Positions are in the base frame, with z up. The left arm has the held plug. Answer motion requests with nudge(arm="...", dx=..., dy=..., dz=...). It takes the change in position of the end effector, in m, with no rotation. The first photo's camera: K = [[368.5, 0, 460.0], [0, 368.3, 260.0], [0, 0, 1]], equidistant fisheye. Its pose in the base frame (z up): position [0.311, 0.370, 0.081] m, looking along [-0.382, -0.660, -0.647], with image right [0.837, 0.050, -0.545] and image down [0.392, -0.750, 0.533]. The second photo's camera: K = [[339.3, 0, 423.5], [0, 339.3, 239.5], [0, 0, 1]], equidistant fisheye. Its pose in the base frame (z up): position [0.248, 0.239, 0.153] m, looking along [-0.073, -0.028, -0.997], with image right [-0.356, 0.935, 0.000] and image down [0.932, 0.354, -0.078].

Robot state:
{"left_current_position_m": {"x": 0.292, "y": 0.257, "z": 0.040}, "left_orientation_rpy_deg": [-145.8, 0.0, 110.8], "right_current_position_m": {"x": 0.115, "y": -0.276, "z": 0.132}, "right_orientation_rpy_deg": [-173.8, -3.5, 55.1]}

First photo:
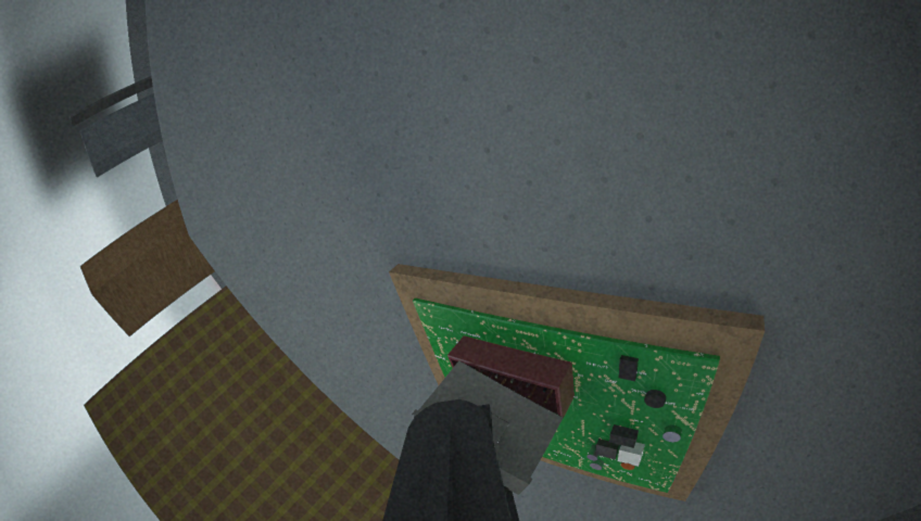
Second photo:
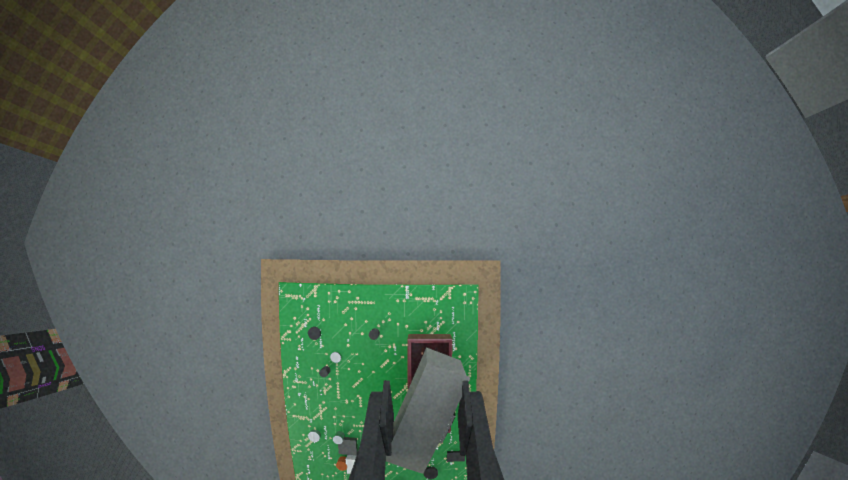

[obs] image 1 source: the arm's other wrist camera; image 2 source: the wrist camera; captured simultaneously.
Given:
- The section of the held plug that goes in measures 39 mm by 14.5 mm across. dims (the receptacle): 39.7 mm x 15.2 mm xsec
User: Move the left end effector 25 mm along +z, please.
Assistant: nudge(arm="left", dx=0.000, dy=0.000, dz=0.025)

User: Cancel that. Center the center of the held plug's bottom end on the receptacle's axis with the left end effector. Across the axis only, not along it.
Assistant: nudge(arm="left", dx=-0.003, dy=0.001, dz=0.000)
